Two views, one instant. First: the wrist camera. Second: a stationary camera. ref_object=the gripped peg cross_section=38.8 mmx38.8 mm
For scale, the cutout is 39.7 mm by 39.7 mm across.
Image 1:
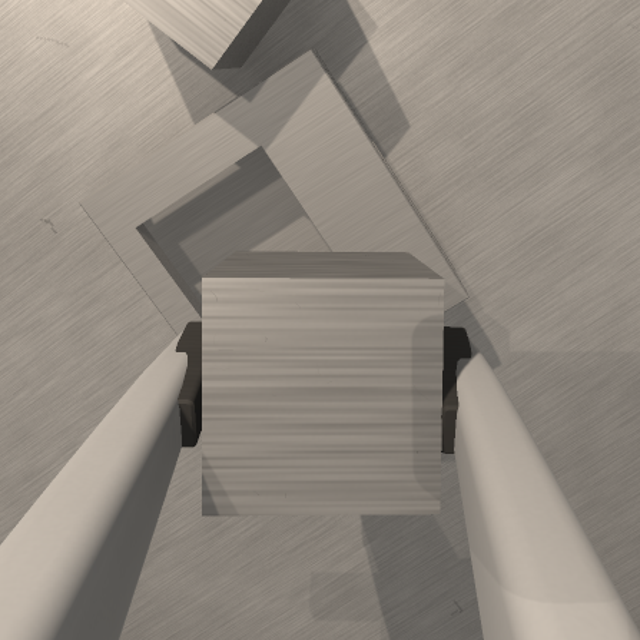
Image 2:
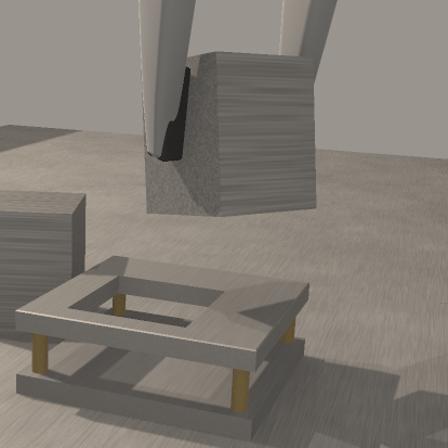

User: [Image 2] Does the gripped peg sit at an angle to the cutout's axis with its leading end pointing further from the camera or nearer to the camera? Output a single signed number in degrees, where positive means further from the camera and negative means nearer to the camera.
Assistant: -9

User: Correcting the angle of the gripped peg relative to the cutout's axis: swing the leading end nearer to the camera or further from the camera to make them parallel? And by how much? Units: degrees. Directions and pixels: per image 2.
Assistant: 9 degrees further

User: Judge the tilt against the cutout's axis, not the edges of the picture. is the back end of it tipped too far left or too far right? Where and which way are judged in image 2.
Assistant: left

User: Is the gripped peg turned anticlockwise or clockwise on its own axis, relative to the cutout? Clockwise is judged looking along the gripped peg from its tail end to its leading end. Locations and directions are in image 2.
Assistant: Clockwise

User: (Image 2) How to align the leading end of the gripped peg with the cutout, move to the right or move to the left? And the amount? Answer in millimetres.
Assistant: 25.0 mm left

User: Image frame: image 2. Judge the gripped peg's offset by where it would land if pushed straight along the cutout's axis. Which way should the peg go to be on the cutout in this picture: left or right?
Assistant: left

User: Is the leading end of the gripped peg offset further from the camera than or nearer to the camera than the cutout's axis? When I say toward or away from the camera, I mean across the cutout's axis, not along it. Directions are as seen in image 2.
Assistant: Further

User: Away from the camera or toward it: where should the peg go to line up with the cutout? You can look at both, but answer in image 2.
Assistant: Toward it
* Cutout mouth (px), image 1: (241, 249)
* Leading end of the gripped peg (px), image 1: (321, 337)
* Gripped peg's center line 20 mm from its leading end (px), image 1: (322, 357)
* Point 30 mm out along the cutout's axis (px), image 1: (222, 284)
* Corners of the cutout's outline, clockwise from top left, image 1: (135, 227), (261, 145), (345, 271), (222, 347)
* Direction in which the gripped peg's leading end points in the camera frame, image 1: [-0.04, -0.06, 1.00]
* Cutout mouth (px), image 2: (149, 299)
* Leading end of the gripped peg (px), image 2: (230, 211)
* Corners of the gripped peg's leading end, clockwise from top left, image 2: (146, 213), (237, 206), (316, 208), (221, 217)
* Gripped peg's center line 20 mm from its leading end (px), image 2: (228, 148)
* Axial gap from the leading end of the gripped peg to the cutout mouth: 29.7 mm
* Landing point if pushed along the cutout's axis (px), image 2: (225, 299)
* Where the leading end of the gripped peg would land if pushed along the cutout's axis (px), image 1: (325, 295)

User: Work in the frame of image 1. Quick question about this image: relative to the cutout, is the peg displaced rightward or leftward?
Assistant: It's displaced rightward.

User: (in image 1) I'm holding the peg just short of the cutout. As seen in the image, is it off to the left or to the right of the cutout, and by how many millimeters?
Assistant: To the right, 24.6 mm
